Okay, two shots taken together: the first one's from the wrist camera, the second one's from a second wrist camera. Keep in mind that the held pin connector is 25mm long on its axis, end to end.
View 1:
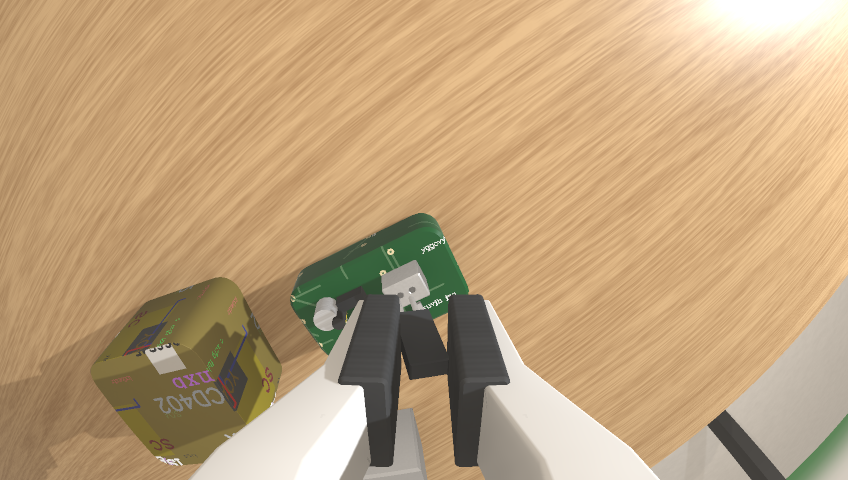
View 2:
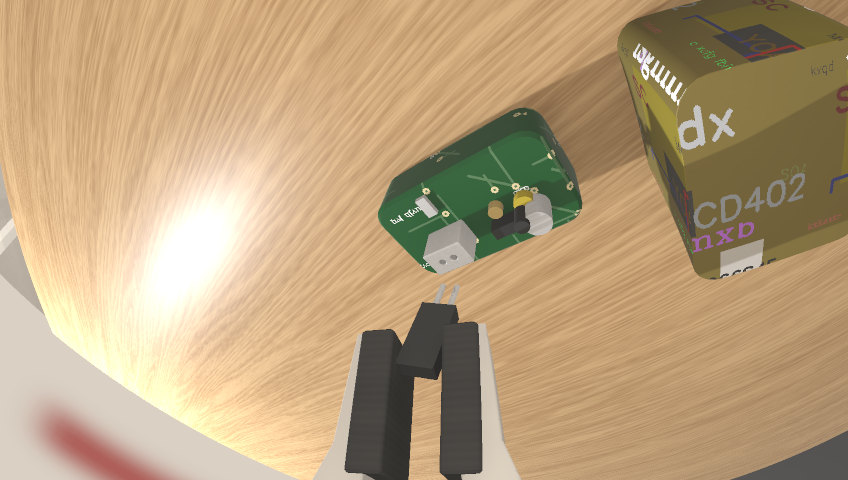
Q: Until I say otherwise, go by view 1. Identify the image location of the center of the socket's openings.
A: (406, 293)

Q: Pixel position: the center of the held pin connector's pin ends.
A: (404, 298)

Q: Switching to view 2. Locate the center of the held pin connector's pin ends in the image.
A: (450, 286)

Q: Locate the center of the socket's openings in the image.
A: (448, 260)

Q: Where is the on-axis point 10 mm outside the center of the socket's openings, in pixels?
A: (442, 290)

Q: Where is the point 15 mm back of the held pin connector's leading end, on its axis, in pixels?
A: (431, 333)

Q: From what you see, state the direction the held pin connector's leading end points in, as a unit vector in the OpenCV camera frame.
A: [0.31, -0.59, 0.74]

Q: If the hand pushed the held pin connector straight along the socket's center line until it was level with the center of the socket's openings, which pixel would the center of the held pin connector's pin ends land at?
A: (453, 266)

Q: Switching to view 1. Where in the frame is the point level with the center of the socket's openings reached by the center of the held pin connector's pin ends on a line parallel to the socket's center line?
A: (402, 286)

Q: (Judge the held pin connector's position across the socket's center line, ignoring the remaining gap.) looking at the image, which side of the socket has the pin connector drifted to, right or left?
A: left

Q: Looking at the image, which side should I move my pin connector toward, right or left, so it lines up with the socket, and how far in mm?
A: Right, 0.8 mm

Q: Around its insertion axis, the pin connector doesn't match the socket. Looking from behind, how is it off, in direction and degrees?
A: Clockwise by 25.2°

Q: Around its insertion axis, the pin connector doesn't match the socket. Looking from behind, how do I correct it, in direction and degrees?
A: Counter-clockwise by 25.2°

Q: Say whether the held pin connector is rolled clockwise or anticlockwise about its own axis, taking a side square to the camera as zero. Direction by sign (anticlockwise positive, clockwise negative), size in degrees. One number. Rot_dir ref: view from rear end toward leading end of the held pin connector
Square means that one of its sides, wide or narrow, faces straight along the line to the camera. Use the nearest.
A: -15.4

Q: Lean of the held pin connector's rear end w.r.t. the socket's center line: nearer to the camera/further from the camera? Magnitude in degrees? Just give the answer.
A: Further, 6.3°

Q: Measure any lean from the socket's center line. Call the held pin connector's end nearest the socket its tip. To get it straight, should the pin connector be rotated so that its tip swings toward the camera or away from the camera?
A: Away from the camera

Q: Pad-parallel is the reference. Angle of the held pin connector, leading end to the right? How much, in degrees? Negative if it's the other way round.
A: -13.6

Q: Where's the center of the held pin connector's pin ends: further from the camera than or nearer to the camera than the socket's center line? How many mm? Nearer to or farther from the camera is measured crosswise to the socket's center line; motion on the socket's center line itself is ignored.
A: Nearer, 2.2 mm

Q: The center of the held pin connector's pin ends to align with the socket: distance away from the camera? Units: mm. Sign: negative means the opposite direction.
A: 2.2

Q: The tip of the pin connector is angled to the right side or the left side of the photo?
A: It is angled to the left side.

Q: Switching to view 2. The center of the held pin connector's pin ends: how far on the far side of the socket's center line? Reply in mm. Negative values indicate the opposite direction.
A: 1.7

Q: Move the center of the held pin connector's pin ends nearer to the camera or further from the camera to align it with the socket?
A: Nearer
